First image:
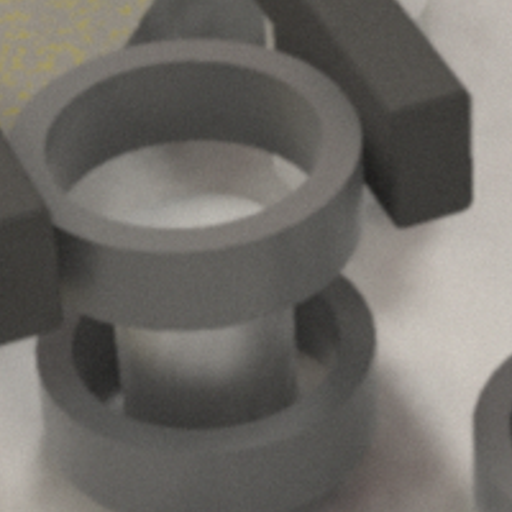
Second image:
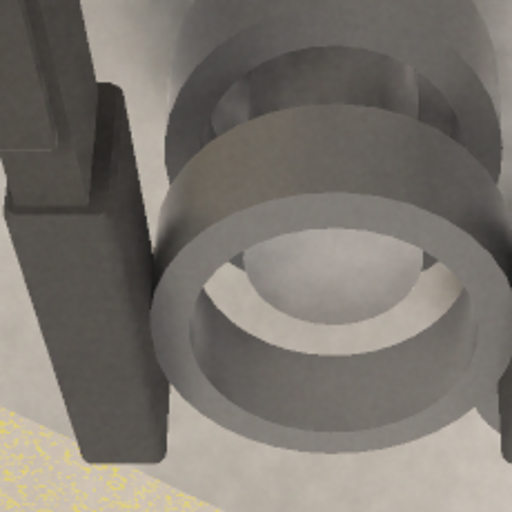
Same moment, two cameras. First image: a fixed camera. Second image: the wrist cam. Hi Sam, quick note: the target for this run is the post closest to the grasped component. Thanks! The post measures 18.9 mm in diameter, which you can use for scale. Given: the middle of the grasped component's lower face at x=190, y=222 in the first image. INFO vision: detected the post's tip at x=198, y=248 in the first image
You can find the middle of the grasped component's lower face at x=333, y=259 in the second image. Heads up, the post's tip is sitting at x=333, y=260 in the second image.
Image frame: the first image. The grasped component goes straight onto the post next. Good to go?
Yes. It's lined up and straight, so guide it straight on.
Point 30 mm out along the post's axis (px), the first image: x=179, y=10
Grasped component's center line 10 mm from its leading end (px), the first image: x=184, y=146
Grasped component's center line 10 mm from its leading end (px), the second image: x=333, y=337
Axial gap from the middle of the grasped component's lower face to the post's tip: 2 mm
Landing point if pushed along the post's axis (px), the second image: x=333, y=244
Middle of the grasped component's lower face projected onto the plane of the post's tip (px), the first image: x=191, y=236
